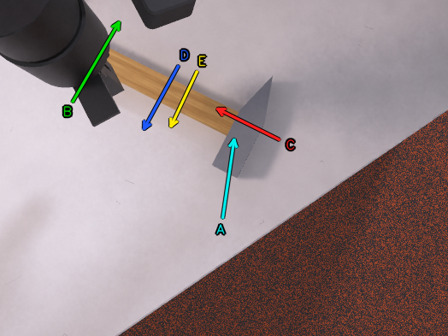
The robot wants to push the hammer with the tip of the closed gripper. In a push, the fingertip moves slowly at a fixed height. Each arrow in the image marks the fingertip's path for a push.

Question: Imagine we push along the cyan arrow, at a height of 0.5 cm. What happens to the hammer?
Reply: It slides along with almost no turn.
